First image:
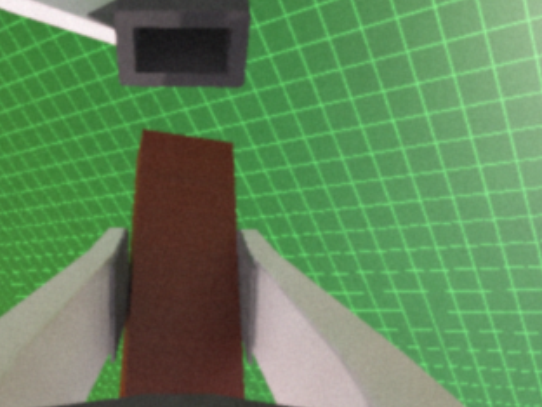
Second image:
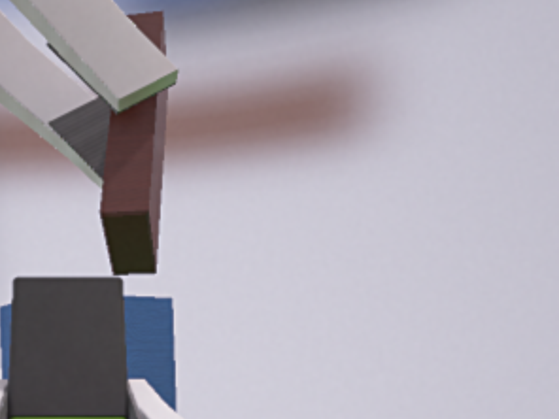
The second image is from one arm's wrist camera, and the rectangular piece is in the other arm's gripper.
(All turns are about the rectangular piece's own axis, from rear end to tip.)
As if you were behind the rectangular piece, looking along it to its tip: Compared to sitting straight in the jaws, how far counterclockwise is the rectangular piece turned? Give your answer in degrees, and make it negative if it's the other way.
-11.0
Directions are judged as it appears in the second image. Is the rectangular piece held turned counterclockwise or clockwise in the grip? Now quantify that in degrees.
11.0 degrees counterclockwise
